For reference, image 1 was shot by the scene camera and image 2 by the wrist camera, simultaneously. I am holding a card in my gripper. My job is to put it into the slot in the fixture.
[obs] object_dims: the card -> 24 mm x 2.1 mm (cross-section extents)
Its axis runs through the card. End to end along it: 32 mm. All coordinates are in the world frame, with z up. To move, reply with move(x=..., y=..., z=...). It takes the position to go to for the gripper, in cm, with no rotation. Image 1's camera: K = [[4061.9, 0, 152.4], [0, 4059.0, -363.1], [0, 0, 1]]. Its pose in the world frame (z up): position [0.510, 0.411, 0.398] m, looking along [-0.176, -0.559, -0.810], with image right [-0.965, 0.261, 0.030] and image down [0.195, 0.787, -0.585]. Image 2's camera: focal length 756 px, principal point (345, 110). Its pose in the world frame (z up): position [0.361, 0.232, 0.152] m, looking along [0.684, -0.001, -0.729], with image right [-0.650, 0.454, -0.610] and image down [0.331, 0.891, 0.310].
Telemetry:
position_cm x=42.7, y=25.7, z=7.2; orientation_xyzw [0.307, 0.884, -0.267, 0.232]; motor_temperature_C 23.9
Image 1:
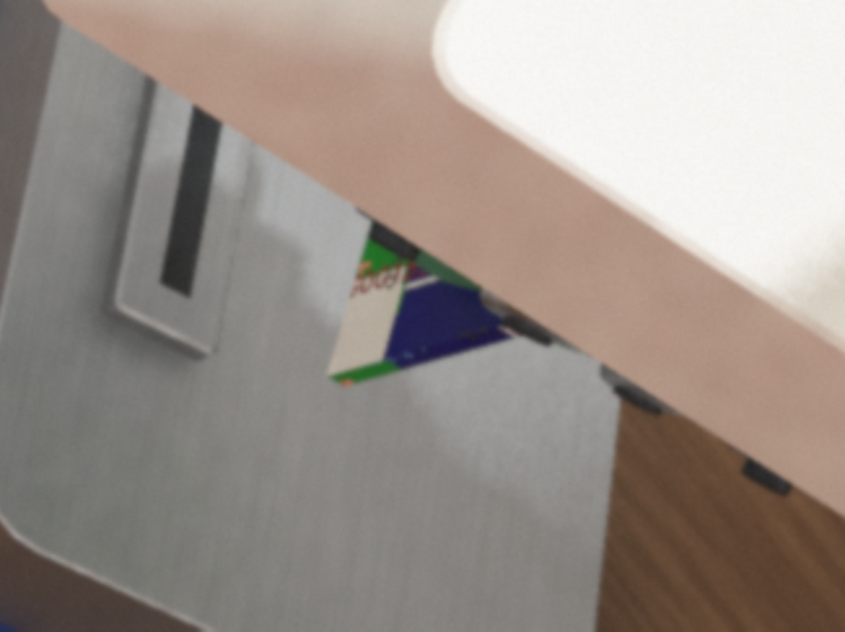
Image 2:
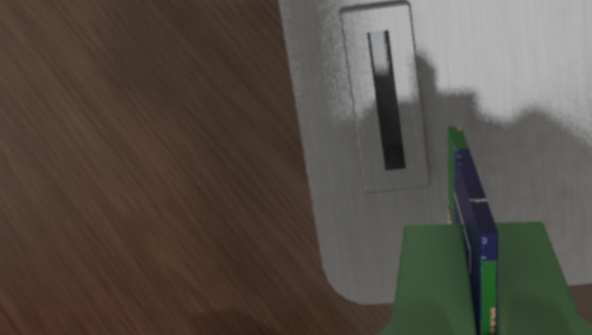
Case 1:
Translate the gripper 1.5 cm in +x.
move(x=44.2, y=25.7, z=7.2)
